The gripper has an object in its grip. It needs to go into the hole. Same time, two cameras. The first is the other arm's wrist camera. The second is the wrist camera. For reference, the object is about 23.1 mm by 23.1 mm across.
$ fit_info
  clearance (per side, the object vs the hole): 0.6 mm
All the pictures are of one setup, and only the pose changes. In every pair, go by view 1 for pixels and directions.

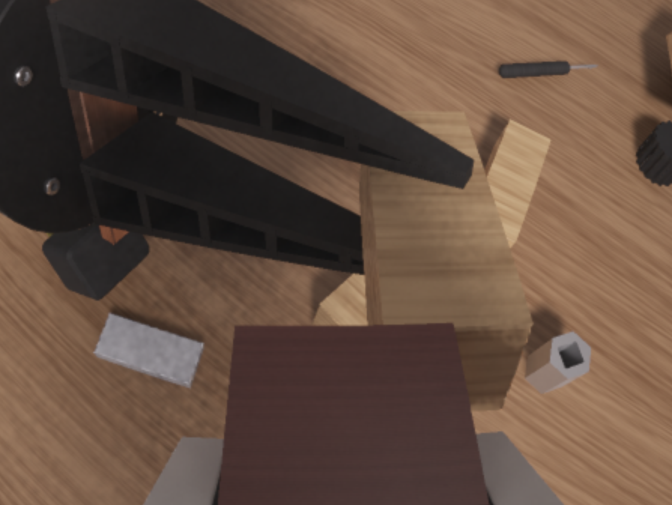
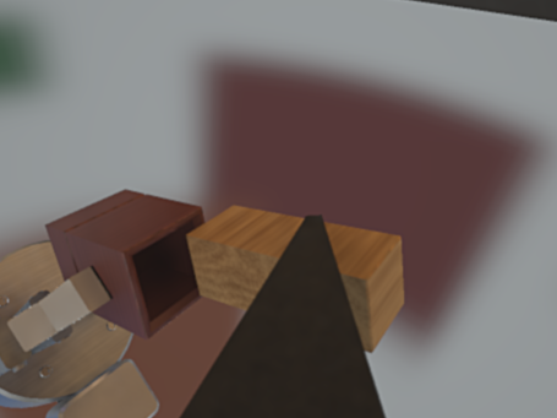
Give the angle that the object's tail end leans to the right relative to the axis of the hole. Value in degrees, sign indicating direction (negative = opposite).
+1
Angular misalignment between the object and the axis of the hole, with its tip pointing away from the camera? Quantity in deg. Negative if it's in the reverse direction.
-1
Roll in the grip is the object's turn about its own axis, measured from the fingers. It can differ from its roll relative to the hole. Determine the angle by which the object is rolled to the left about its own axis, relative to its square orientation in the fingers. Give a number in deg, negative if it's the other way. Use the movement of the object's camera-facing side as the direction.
0
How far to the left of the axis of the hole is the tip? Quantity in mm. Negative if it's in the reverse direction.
-17
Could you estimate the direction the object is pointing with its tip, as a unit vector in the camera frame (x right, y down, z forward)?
[-0.03, 0.53, -0.85]
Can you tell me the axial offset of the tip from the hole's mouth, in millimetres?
1 mm

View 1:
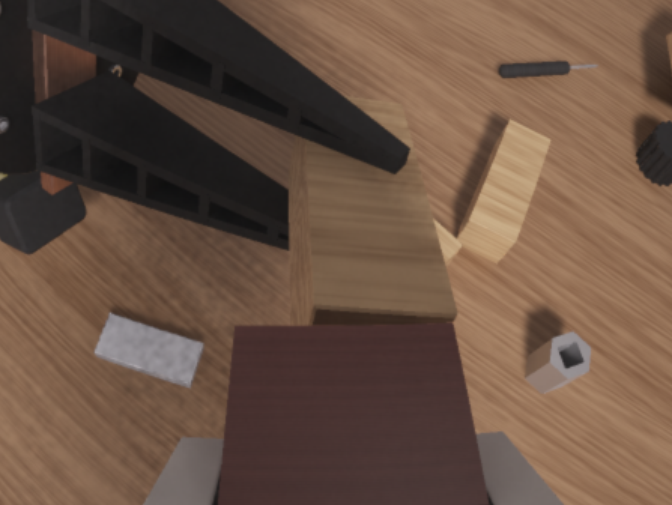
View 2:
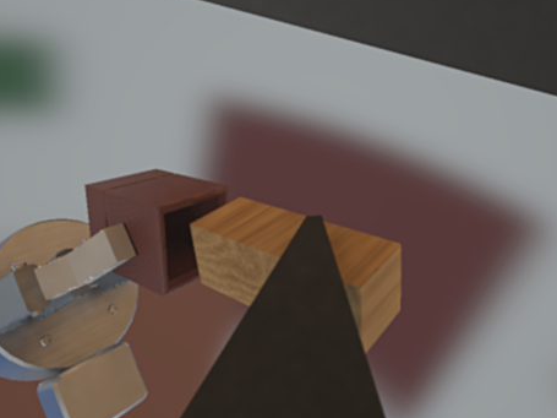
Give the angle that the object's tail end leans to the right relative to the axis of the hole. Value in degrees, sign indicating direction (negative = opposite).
-1
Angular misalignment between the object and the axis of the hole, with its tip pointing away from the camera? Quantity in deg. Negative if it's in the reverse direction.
+1
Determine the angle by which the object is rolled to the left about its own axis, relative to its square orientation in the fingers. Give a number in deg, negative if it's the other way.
0
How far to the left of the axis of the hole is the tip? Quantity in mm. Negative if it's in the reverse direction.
-5
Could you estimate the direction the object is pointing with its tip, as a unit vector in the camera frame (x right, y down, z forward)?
[0.03, 0.55, -0.83]
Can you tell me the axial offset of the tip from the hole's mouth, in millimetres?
6 mm

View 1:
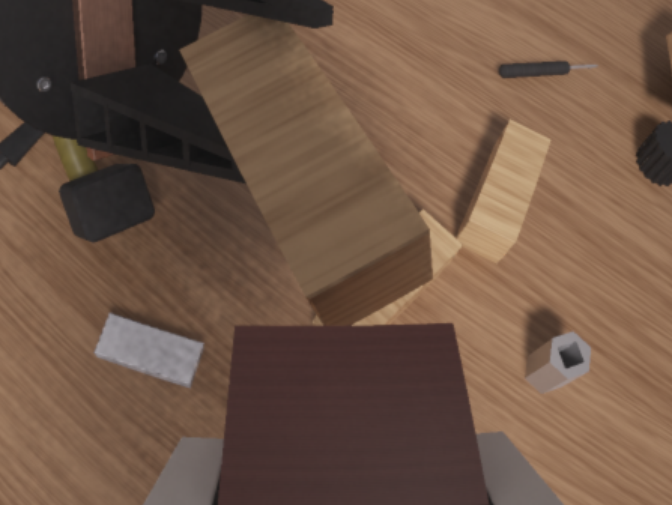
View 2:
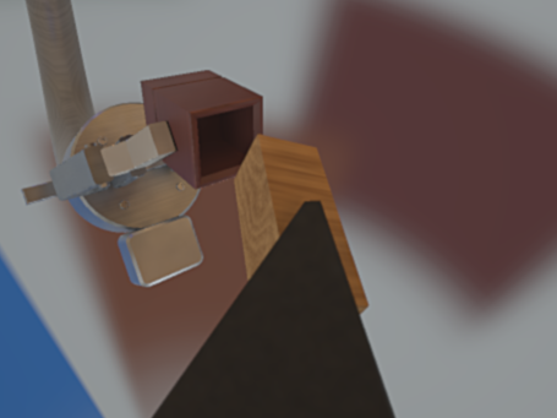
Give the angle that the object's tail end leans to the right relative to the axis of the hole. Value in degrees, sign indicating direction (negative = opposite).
-23
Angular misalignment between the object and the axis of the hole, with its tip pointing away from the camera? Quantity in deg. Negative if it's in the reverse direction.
+21
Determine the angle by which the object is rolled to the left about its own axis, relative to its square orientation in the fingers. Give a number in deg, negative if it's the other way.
+27
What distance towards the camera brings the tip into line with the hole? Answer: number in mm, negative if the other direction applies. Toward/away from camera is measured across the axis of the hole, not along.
-2
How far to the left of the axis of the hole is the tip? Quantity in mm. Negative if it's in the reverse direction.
-7
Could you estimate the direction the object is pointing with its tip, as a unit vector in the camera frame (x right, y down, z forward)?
[0.43, 0.70, -0.57]
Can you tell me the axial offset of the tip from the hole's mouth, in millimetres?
19 mm

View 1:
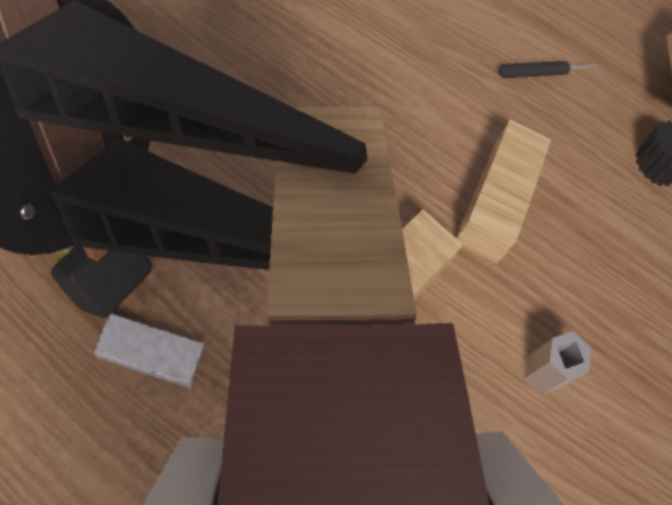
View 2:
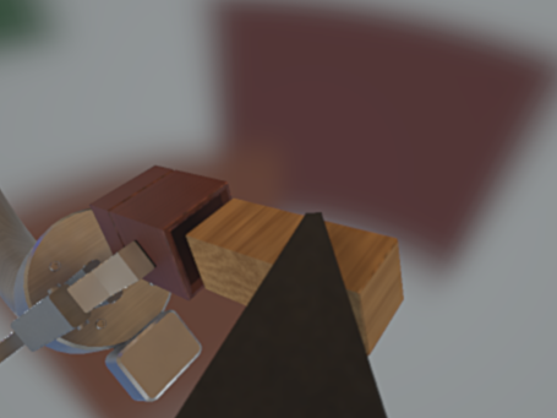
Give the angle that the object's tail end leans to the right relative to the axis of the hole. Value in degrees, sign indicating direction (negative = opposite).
0
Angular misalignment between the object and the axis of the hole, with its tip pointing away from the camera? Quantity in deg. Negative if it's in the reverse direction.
0
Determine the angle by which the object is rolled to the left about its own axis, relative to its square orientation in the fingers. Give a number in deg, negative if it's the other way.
-8
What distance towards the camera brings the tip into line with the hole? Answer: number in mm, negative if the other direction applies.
+1
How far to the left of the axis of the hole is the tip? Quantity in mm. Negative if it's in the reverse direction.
0
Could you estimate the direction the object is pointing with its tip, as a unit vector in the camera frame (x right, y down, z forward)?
[0.00, 0.53, -0.85]
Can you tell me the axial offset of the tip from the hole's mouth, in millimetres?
5 mm

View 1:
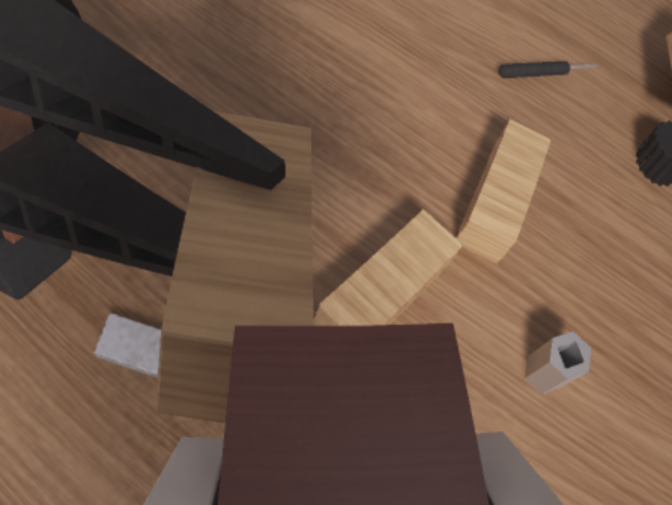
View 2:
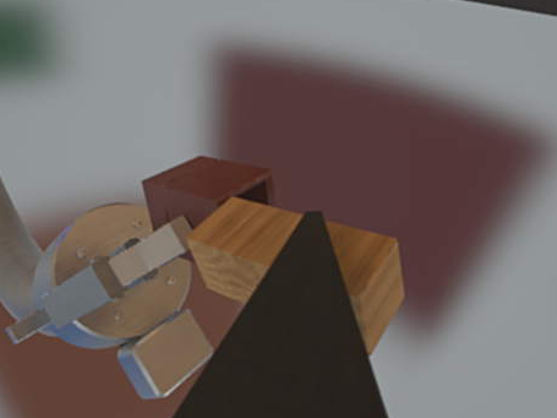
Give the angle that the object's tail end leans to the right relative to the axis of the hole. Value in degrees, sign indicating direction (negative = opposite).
0
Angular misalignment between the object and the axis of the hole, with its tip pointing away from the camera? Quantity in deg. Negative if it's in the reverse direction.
0
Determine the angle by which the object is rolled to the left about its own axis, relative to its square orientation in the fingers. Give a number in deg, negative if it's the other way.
-12
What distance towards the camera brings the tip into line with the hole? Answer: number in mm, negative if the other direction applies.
+2
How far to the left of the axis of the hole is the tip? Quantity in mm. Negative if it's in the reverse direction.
+18
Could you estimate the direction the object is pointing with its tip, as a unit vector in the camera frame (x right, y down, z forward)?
[0.00, 0.54, -0.84]
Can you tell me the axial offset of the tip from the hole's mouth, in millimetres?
0 mm
